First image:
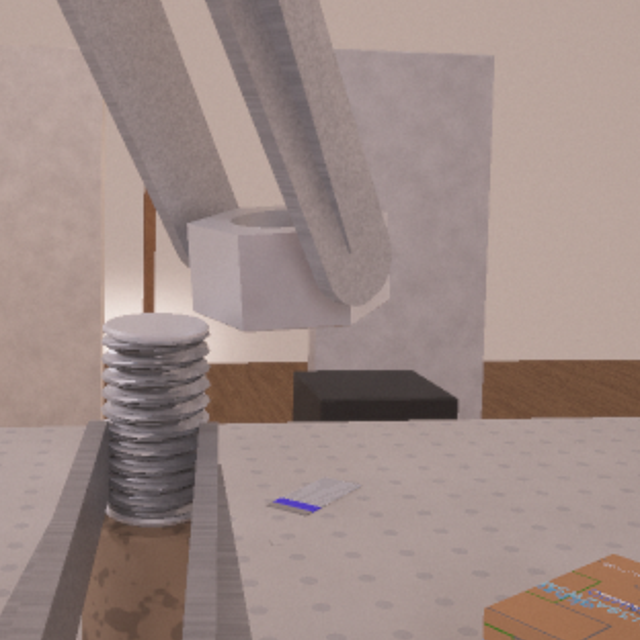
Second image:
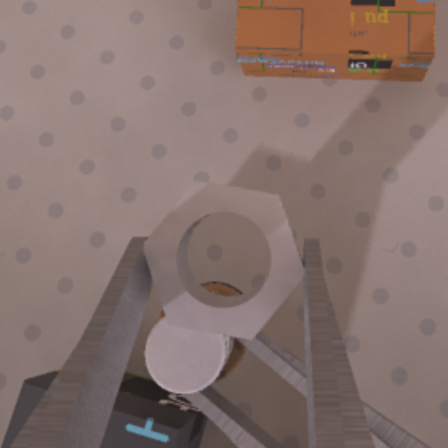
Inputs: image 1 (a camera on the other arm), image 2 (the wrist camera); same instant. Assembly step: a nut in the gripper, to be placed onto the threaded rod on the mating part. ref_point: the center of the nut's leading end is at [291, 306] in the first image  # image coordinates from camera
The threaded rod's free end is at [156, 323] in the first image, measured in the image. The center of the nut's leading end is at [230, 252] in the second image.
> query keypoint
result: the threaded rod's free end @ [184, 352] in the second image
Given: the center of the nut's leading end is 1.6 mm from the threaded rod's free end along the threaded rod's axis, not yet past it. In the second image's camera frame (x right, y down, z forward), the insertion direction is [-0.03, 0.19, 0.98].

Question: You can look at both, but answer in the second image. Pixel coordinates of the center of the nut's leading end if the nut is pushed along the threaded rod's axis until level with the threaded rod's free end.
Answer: [230, 252]

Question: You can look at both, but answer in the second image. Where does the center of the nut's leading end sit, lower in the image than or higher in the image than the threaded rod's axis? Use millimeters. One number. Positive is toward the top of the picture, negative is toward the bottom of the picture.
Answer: 18.8

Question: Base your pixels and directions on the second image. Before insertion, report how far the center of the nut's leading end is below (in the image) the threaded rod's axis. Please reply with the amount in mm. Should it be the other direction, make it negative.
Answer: -18.8

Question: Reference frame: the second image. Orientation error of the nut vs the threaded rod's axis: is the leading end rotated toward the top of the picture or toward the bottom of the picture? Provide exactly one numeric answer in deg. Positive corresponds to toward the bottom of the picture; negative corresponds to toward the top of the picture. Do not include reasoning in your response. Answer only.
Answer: -5

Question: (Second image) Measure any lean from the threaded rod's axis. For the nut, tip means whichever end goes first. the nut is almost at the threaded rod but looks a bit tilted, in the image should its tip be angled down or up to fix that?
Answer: its tip should be angled down.

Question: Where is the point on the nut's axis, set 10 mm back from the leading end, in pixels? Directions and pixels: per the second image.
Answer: [225, 257]

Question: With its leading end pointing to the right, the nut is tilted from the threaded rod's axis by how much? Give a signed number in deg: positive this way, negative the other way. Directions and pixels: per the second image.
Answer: 1

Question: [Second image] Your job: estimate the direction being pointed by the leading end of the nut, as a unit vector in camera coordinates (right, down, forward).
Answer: [-0.02, 0.10, 0.99]

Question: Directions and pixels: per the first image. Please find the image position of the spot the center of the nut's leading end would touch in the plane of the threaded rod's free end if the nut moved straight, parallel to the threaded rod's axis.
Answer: [291, 317]

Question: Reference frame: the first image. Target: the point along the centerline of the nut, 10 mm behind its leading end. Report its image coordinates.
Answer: [288, 241]

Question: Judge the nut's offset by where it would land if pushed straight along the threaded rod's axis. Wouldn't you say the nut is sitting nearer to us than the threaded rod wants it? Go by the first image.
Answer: No

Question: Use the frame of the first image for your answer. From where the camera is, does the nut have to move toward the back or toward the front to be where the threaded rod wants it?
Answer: front

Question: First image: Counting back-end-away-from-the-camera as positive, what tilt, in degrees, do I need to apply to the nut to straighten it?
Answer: 3 degrees
